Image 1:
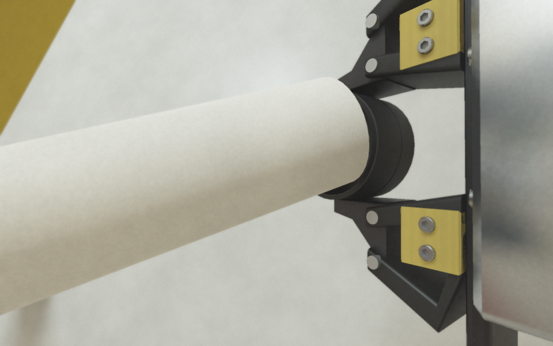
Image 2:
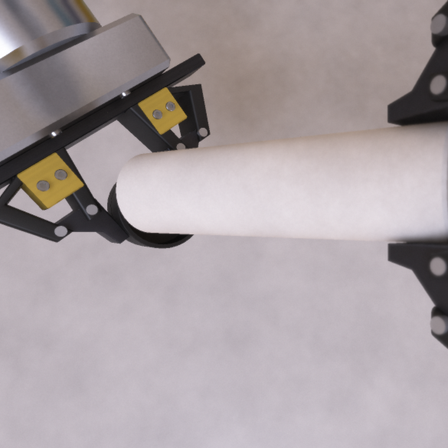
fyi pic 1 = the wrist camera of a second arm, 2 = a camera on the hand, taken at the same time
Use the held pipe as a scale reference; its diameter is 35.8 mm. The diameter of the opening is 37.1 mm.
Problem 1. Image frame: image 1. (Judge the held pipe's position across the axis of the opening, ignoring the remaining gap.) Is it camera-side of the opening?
Yes.
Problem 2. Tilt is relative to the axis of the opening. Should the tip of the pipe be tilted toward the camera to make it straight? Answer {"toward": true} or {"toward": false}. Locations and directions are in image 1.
{"toward": false}
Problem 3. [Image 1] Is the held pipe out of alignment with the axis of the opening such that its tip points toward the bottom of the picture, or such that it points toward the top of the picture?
Up
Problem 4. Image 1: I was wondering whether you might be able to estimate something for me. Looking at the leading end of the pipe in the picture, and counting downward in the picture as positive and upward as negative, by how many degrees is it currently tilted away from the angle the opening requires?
-19.4°
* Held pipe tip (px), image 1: (331, 132)
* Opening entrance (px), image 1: (330, 145)
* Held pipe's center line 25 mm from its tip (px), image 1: (264, 152)
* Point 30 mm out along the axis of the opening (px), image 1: (265, 139)
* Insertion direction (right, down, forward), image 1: [0.79, 0.00, 0.61]
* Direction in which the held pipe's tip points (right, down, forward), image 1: [0.89, -0.29, 0.36]
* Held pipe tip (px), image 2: (152, 193)
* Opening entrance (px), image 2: (163, 206)
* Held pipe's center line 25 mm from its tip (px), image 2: (192, 191)
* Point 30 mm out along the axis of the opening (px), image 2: (186, 203)
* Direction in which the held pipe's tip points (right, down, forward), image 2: [-0.87, -0.02, 0.49]
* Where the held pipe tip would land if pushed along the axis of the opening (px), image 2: (146, 194)
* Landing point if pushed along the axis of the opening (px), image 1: (349, 134)
